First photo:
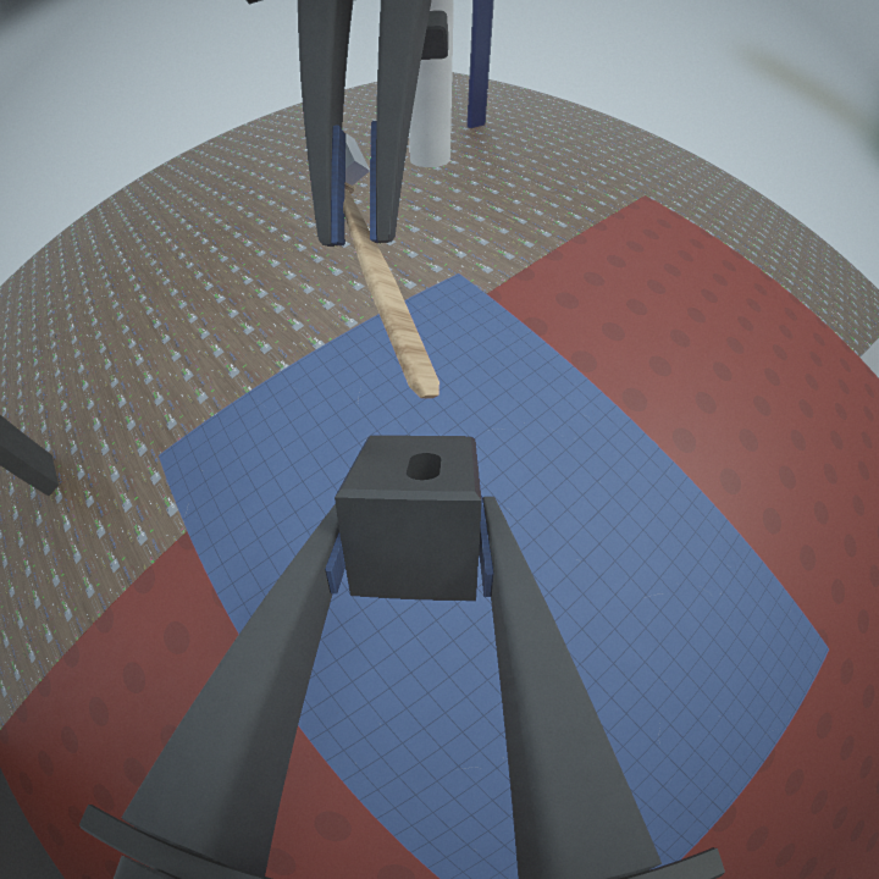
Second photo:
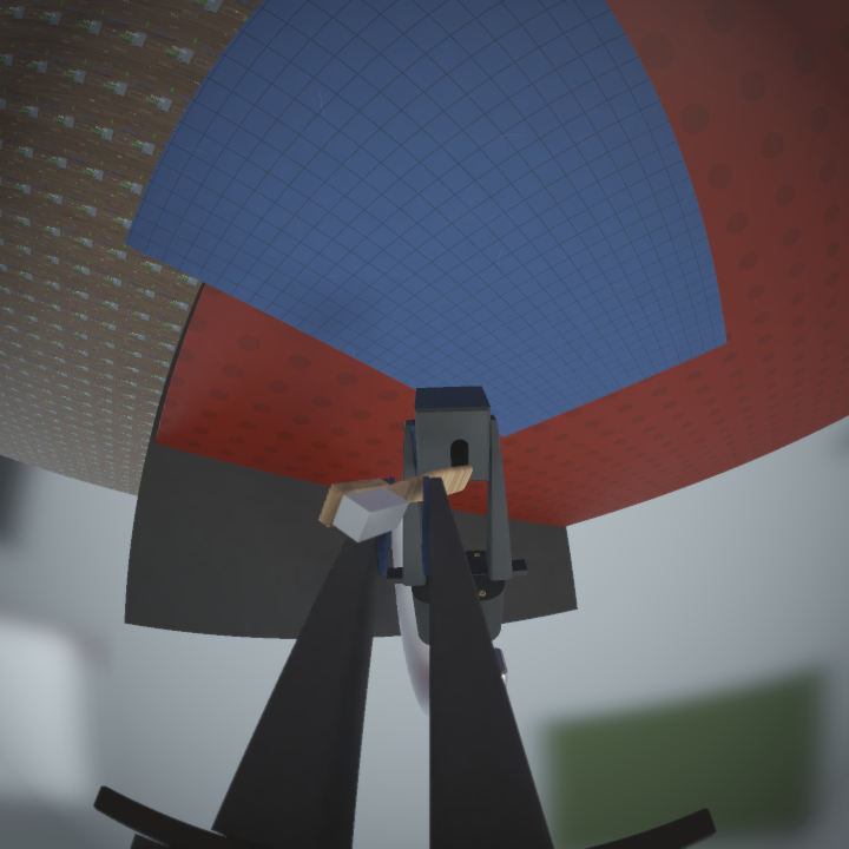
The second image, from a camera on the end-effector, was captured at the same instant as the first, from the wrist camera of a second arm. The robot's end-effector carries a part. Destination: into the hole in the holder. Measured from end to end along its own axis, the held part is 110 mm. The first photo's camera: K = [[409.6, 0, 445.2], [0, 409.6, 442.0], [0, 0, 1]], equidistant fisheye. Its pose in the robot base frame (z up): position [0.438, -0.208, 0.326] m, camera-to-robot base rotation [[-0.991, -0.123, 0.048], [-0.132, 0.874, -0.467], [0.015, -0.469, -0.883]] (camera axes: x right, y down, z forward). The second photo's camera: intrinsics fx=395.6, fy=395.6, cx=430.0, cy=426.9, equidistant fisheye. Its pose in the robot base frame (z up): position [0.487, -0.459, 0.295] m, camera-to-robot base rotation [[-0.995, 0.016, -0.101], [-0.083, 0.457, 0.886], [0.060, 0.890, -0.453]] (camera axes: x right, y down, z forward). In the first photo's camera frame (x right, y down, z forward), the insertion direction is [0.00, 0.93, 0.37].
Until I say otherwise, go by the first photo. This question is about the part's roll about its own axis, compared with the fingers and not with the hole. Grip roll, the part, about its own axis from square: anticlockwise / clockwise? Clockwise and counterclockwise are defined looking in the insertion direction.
Clockwise

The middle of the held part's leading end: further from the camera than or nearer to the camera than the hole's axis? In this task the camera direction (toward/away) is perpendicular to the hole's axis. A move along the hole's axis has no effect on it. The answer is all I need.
Nearer

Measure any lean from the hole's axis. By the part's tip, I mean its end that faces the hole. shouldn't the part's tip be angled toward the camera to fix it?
no

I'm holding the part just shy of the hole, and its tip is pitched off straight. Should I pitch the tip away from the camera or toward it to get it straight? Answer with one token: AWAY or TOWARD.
AWAY

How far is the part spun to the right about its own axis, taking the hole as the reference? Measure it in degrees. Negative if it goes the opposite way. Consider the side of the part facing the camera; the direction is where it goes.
-22
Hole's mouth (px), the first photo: [424, 465]
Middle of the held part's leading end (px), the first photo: [429, 396]
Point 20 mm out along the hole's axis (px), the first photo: [423, 403]
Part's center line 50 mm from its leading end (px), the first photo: [371, 258]
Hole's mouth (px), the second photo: [459, 455]
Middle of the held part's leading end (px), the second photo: [467, 477]
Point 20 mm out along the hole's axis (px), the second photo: [462, 473]
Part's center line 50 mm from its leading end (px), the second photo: [425, 486]
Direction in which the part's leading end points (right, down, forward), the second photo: [0.41, 0.04, 0.91]
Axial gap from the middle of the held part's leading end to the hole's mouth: 2.22 cm
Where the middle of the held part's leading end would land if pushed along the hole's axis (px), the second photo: [463, 457]
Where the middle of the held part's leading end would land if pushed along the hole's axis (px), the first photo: [430, 467]
